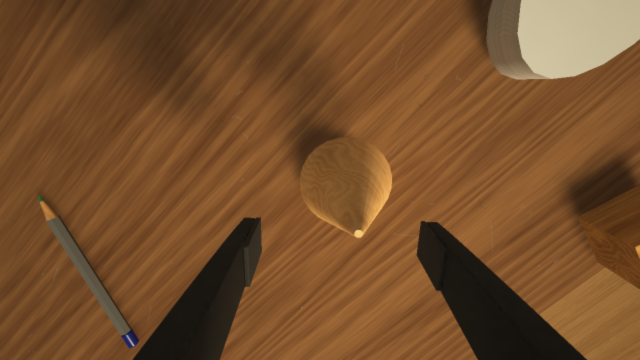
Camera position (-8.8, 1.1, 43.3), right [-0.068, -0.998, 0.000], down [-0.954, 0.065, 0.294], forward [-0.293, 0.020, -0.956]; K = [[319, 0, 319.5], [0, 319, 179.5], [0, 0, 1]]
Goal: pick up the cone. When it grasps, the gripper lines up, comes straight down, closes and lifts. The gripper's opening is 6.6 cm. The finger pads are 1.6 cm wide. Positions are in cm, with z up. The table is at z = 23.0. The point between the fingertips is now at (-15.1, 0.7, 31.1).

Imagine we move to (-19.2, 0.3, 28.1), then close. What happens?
The fingers miss it, and close on air.

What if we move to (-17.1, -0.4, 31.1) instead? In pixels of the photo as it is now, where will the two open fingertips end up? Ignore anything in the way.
(291, 274) and (441, 277)

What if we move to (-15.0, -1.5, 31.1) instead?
(313, 229) and (470, 233)
